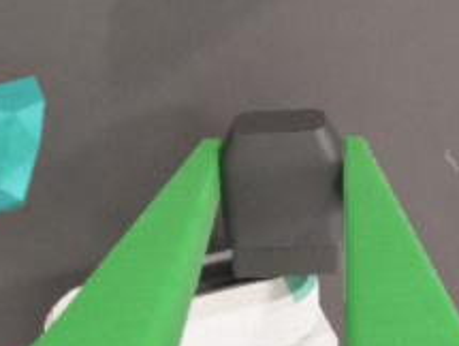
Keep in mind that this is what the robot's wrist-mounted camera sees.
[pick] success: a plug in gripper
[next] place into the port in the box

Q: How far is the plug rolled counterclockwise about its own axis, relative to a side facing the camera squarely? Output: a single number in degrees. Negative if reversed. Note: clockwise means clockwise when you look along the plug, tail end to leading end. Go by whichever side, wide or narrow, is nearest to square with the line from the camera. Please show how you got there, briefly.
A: Across its leading end, its midline runs from [234, 267] to [342, 262]
Square to the camera, that would run from [234, 270] to [342, 259]
So it's rolled about 6° clockwise
Answer: -6
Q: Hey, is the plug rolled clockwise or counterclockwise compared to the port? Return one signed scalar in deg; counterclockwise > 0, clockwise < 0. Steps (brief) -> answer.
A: Across its leading end, its midline runs from [234, 267] to [342, 262]
Matched to the port, that would run from [236, 279] to [338, 251]
So it's rolled about 21° clockwise
Answer: -21
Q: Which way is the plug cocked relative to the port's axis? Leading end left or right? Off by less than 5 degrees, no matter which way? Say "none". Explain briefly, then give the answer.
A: Leading end at [288, 265]
30 mm back along its center line: [278, 121]
If it were straight, that would be at [284, 119]
The difference has a component of 5.7 px left
At about 5.37 px/mm, that's 5.7 / 5.37 = 1.1 mm
Its tail end leans asin(1.1 / 30) = 2° that way, so its leading end points right
Answer: none
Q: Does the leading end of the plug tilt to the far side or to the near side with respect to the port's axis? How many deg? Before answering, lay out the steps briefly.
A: If it were straight, the plug would be seen about 57° from end-on
It's seen about 55° from end-on
Its tail end leans 57 - 55 = 2° to the near side, so its leading end points to the far side
Answer: Far side, 2 degrees
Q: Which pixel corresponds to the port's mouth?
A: [224, 274]
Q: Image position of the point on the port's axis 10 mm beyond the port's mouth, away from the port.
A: [222, 227]
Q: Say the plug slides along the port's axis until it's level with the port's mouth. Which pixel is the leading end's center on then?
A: [288, 273]
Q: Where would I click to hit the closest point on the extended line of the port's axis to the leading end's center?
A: [224, 266]
